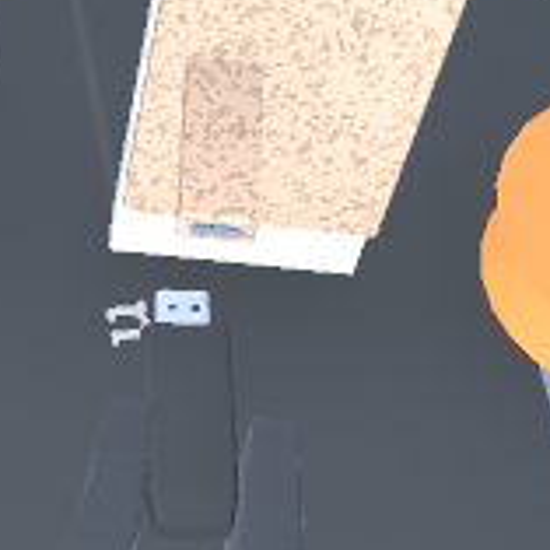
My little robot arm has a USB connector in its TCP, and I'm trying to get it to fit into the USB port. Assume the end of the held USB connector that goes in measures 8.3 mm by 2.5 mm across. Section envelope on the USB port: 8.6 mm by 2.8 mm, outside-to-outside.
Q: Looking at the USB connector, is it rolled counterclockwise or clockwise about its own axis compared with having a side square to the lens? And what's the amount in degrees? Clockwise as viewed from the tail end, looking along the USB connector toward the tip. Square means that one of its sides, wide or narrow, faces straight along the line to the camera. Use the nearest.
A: clockwise, 9°
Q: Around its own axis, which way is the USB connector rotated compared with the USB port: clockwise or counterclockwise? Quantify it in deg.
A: 0°
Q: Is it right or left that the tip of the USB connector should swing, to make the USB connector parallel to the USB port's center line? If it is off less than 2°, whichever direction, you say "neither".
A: right
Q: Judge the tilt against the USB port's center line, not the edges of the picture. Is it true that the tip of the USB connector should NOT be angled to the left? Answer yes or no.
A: yes
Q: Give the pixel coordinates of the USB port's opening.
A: [217, 230]
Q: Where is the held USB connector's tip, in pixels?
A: [181, 293]
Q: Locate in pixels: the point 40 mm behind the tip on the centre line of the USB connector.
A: [193, 527]
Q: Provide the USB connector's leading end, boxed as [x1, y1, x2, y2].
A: [155, 288, 208, 298]
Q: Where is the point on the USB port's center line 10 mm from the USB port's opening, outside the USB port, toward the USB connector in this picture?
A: [215, 283]
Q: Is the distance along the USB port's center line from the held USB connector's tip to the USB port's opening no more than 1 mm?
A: no
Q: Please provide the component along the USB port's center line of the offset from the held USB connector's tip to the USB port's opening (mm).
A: 12.4 mm
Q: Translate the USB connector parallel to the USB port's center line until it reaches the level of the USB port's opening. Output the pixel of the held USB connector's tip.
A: [184, 227]
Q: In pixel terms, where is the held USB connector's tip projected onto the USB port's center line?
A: [214, 296]
